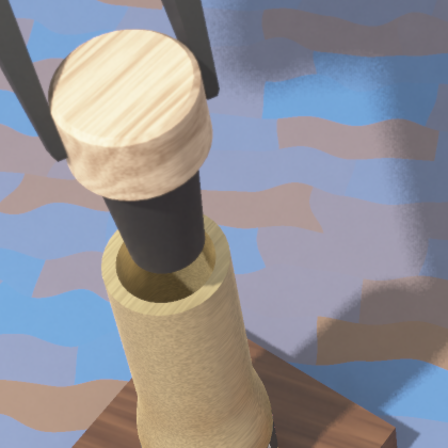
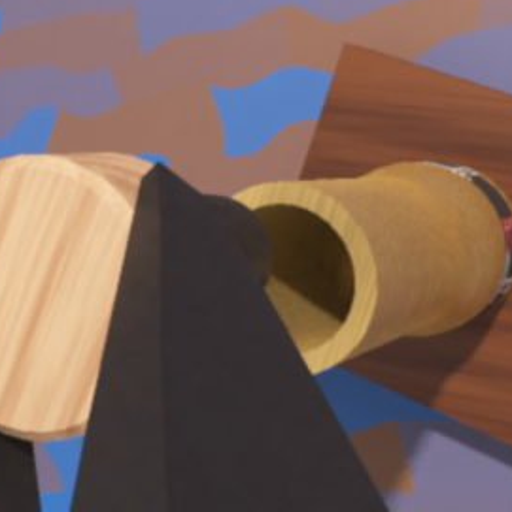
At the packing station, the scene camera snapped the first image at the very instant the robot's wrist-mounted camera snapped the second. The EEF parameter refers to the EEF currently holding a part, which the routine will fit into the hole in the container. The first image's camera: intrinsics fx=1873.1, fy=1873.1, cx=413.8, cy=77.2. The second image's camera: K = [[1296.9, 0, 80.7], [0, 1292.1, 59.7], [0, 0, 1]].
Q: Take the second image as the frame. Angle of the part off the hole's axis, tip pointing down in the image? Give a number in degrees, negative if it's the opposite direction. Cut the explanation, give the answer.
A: -1
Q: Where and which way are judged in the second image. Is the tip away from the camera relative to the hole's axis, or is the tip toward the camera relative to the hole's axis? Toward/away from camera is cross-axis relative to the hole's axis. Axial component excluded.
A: away
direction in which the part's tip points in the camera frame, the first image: [0.06, 0.64, 0.76]
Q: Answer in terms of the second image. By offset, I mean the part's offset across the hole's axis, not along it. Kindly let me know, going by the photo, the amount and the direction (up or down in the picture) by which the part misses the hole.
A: Up, 4.3 mm
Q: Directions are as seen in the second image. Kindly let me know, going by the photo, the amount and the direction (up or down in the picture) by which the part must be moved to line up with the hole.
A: Down, 4.3 mm
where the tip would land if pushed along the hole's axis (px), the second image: (256, 247)
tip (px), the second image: (216, 254)
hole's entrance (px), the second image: (281, 278)
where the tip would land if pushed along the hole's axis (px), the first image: (176, 280)
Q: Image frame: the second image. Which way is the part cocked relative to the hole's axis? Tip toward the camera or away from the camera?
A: away
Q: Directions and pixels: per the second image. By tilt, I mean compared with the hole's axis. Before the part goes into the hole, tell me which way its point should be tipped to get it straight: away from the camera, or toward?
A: Toward
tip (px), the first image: (166, 241)
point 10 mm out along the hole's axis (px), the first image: (158, 229)
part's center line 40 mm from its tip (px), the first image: (127, 97)
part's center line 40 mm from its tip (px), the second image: (48, 293)
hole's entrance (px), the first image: (165, 260)
